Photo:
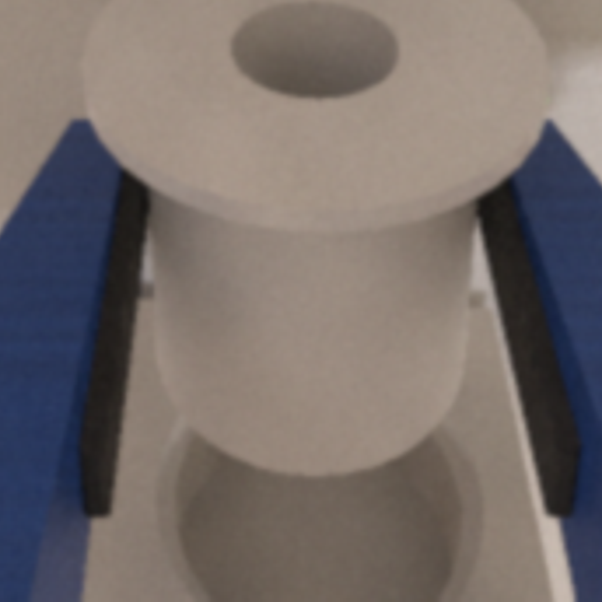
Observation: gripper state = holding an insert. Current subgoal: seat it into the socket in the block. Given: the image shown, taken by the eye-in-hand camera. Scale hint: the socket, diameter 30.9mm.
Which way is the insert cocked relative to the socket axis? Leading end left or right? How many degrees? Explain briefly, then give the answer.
Leading end at (309, 334)
30 mm back along its center line: (314, 81)
If it were straight, that would be at (327, 89)
The difference has a component of 13.4 px left
At about 11.2 px/mm, that's 13.4 / 11.2 = 1.2 mm
Its rear end leans asin(1.2 / 30) = 2° that way, so its leading end points right
=> 2° right
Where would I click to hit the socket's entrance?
(319, 486)
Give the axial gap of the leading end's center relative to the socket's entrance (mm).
22.7
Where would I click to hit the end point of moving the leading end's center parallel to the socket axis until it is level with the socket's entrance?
(299, 489)
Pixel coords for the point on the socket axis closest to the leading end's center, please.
(331, 331)
